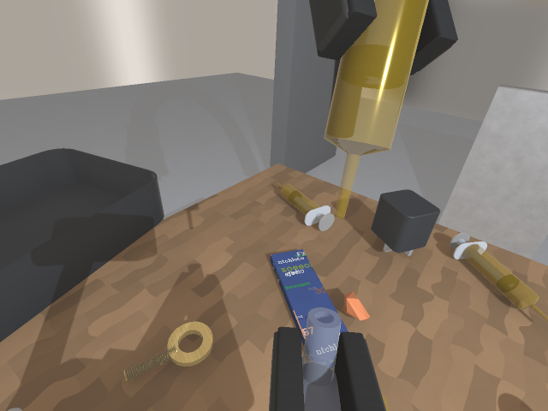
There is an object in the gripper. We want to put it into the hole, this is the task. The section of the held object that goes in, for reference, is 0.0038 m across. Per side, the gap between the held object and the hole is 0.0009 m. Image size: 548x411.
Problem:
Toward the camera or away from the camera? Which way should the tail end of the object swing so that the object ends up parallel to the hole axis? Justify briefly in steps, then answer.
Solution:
If it were straight, the object would be seen about 75° from end-on
It's seen about 80° from end-on
Its tail end leans 80 - 75 = 5° away from the camera, so its tip points toward the camera
=> toward
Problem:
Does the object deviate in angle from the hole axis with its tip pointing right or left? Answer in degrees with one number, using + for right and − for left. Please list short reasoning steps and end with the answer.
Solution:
Tip at (339, 216)
50 mm back along its center line: (381, 37)
If it were straight, that would be at (363, 30)
The difference has a component of 19.1 px right
At about 3.96 px/mm, that's 19.1 / 3.96 = 4.8 mm
Its tail end leans asin(4.8 / 50) = 6° that way, so its tip points left
=> -6
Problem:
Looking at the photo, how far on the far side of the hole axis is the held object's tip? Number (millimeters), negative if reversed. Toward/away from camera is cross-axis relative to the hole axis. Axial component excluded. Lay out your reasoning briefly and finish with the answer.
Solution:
Tip at (339, 216), hole at (324, 317)
Gap along the axis ≈ 28.7 mm
Pushed straight in, it lands at (328, 302)
Its miss has a component of 15.3 px away from the camera
Scale that way ≈ 1.84 px/mm
Offset = 15.3 / 1.84 = 8.3 mm
=> 8.3
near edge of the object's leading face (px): (339, 217)
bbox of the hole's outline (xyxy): [315, 311, 334, 323]
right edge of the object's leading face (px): (344, 217)
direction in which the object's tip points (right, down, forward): [-0.19, 0.97, 0.18]
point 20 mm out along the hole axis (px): (332, 254)
